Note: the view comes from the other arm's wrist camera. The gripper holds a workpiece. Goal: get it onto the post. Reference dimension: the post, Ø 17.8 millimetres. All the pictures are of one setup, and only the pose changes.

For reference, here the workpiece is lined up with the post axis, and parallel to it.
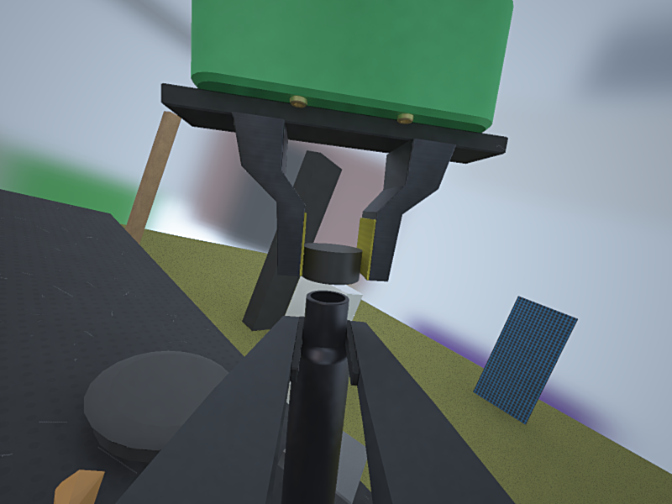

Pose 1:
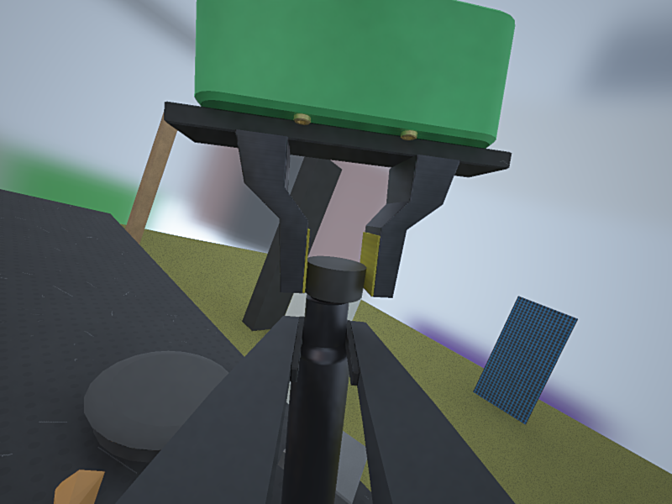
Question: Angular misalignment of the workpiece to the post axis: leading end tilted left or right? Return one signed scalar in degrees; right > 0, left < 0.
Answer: -2.3

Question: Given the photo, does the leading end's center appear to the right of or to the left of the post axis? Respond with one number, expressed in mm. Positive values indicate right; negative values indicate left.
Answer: 1.6
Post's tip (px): (327, 296)
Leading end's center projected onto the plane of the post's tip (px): (331, 299)

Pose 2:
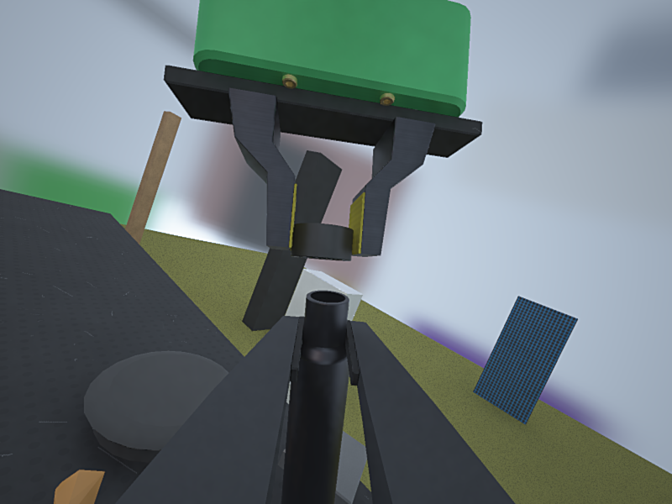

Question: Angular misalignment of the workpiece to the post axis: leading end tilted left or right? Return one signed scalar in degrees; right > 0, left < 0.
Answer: 0.8

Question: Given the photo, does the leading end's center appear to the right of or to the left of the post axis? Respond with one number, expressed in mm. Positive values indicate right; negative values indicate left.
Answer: -4.2
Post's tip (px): (327, 296)
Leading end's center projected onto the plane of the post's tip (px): (317, 297)

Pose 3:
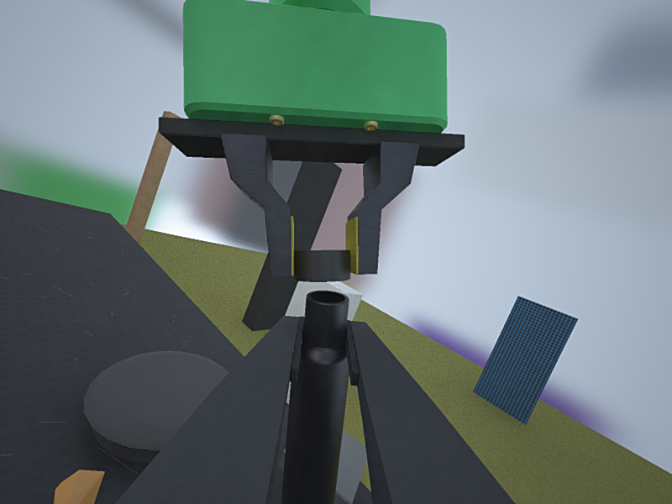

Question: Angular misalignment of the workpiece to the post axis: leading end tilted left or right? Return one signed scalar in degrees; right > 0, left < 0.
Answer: 6.1

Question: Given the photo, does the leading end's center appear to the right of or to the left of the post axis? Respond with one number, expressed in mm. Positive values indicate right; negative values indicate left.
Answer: -3.0
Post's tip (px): (327, 296)
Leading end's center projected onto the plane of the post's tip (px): (321, 293)

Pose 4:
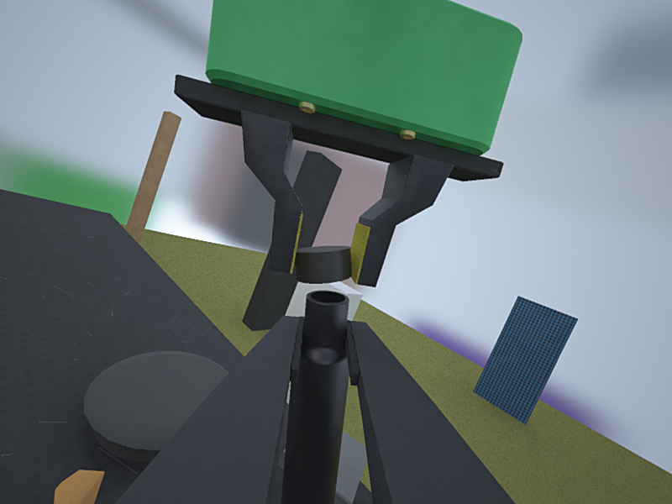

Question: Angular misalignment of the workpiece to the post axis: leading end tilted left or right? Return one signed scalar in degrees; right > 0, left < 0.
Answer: 9.0

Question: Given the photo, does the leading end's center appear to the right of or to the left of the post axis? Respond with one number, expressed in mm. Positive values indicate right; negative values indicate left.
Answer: -2.5
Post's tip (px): (327, 296)
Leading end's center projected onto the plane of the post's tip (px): (322, 293)

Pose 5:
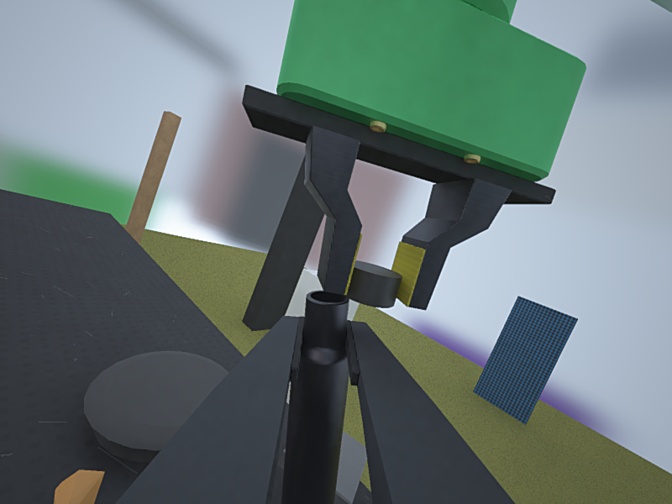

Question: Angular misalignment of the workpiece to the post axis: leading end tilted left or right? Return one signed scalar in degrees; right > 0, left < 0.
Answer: -8.4

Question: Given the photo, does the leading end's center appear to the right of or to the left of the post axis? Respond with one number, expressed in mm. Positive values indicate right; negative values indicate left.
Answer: 15.1
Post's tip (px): (327, 296)
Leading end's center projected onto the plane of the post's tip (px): (364, 300)

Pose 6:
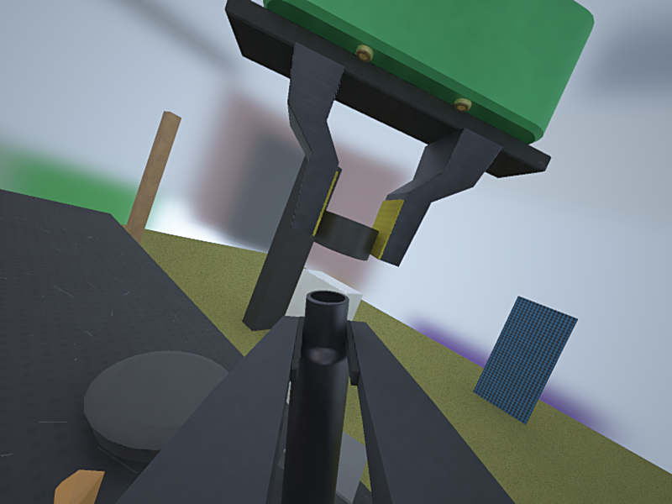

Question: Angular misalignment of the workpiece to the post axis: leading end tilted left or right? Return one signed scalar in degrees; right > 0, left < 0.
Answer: -15.3

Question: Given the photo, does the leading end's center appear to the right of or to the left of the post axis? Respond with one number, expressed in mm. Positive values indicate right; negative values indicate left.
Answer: 2.4
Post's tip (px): (327, 296)
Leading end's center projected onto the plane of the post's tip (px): (333, 299)

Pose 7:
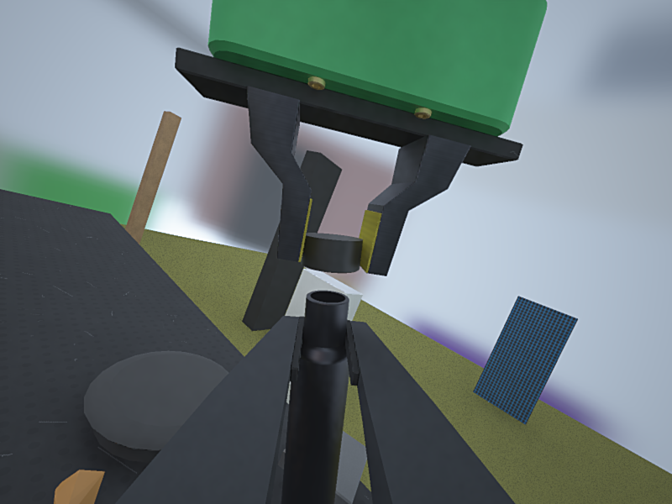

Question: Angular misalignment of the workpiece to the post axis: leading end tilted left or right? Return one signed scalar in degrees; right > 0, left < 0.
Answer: -0.2

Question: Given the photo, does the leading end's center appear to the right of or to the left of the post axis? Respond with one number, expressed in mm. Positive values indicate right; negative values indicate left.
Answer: -0.3
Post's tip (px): (327, 296)
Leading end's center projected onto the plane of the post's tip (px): (327, 296)
